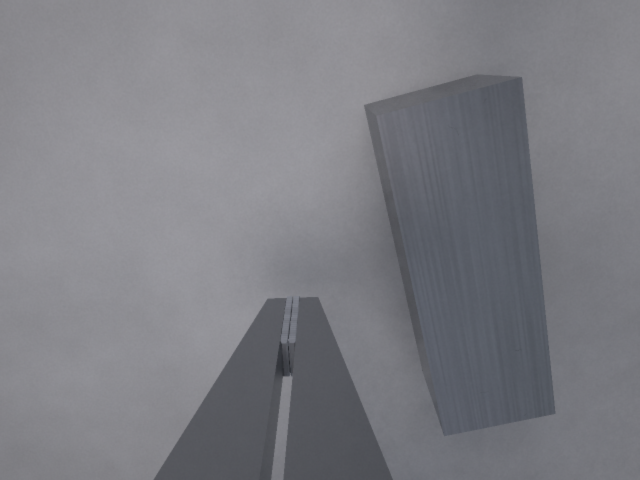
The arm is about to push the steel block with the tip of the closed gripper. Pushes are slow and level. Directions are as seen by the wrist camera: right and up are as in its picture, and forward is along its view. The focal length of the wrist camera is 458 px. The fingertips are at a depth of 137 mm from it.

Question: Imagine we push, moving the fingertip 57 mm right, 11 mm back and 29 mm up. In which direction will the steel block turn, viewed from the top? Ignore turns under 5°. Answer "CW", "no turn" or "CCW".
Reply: CW
